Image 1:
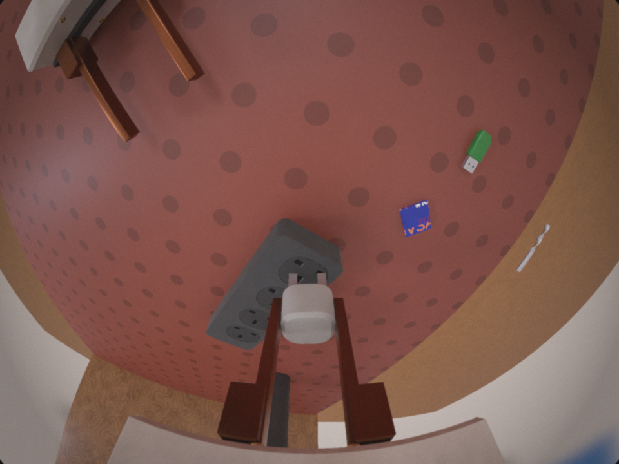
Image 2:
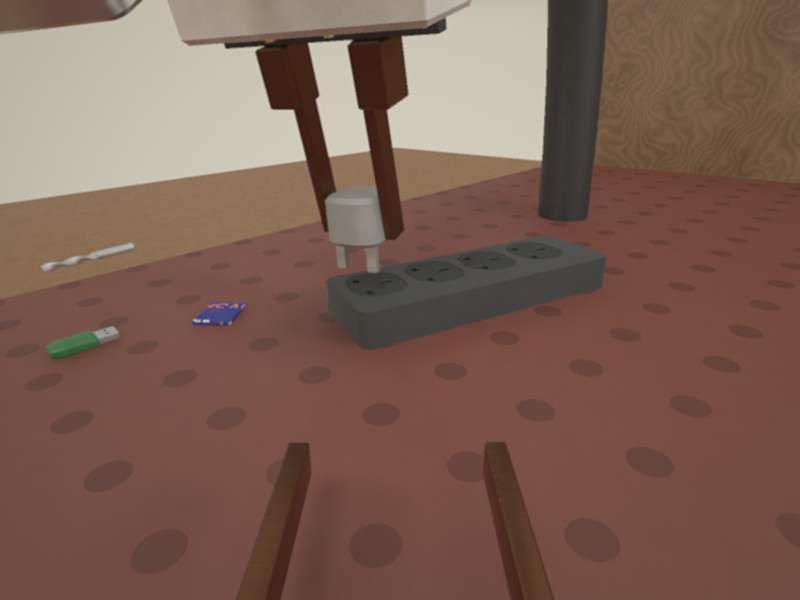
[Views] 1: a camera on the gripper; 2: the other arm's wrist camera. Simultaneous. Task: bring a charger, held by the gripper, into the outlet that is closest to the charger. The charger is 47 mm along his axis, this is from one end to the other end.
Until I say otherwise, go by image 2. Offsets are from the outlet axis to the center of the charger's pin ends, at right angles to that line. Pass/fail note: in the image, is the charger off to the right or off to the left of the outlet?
Off to the left

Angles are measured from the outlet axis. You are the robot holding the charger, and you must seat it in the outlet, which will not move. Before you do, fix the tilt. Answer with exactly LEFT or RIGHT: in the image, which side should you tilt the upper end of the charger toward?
RIGHT

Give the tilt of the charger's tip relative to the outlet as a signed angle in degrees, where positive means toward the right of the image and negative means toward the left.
+2°

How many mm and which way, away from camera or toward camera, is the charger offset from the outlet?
2.0 mm toward the camera.

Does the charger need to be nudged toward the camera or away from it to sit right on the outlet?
Away from it

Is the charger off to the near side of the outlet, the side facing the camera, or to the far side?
near

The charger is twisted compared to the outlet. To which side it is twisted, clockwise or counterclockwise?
Counterclockwise

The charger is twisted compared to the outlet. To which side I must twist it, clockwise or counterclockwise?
Clockwise

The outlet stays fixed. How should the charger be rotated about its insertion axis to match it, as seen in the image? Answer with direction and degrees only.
clockwise 35 degrees
